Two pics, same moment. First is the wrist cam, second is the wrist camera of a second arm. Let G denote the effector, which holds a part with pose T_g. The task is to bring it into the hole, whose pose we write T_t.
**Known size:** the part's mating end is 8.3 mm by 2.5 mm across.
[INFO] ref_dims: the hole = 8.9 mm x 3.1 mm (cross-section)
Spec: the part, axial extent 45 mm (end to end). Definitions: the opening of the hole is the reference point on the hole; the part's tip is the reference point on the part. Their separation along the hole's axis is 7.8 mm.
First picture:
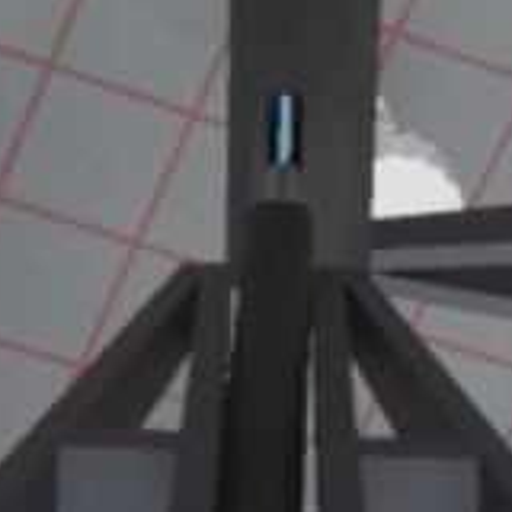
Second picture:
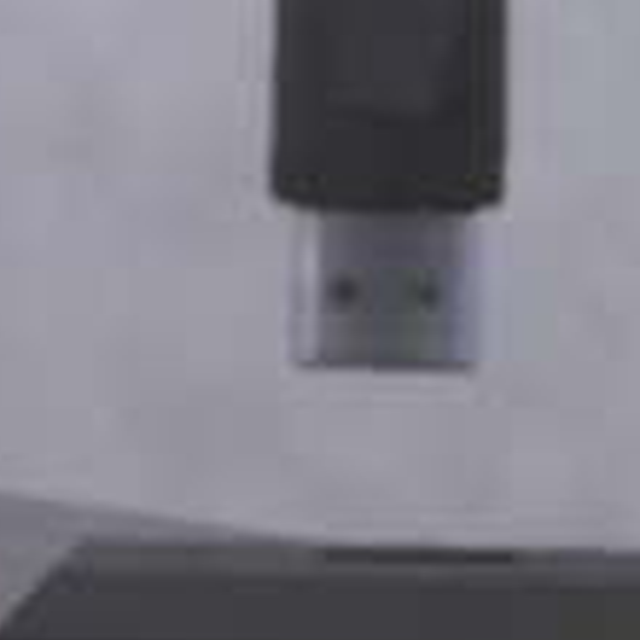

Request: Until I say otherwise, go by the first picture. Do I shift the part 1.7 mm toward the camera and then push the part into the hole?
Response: Yes. It's already straight, so go ahead.
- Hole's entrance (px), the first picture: (285, 134)
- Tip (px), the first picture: (282, 203)
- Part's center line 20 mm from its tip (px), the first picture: (271, 368)
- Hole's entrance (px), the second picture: (419, 555)
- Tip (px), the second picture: (384, 369)
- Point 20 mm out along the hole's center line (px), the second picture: (427, 88)
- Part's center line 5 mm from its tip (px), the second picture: (386, 252)
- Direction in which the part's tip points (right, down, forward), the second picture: [-0.02, 0.98, -0.20]
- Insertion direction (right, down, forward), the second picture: [-0.02, 0.99, -0.16]
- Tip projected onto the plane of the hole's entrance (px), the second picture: (380, 554)
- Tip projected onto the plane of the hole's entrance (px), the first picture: (283, 151)

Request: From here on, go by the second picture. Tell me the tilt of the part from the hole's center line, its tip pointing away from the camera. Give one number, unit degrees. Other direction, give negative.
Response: -2
